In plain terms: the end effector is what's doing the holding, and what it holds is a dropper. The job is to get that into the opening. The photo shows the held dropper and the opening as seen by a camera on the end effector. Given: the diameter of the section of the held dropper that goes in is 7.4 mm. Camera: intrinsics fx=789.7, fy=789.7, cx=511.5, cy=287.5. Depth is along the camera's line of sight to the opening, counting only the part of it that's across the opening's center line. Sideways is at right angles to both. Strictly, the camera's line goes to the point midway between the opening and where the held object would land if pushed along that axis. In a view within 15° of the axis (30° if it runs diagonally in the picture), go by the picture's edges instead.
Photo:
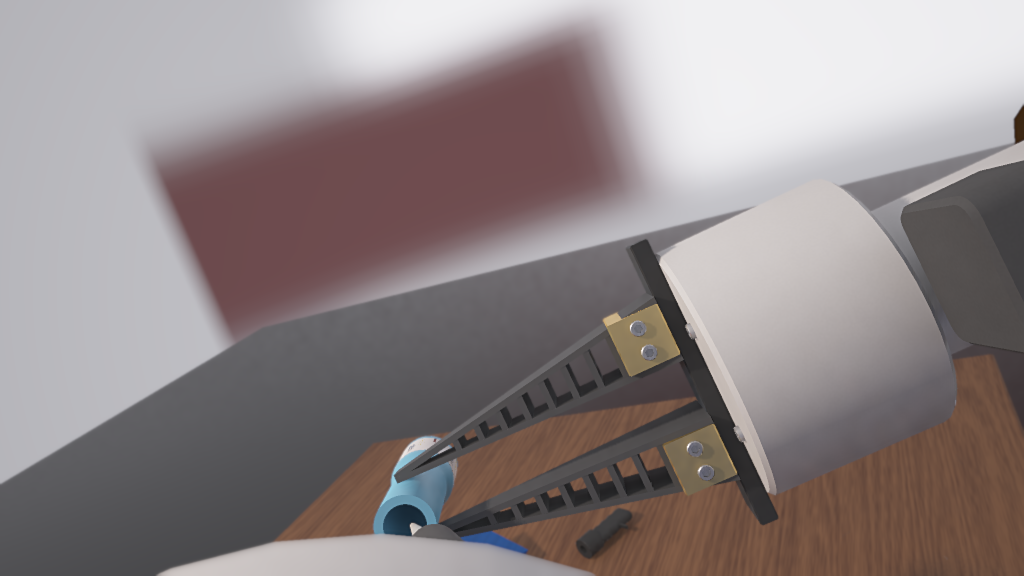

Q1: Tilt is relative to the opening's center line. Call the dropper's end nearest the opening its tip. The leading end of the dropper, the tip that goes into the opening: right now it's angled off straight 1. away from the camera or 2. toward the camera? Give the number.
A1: 1
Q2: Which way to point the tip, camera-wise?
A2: Toward the camera.
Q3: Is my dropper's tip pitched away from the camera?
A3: Yes.
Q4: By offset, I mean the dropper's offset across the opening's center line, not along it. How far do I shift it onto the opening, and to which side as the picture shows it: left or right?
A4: 2.0 mm to the left
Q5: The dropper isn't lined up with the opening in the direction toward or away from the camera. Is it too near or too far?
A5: Too near
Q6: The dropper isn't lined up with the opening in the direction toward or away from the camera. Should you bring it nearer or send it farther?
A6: Farther
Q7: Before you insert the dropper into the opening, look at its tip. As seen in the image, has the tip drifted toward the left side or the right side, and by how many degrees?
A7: The left side, 8 degrees
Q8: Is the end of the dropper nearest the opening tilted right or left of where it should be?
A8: left
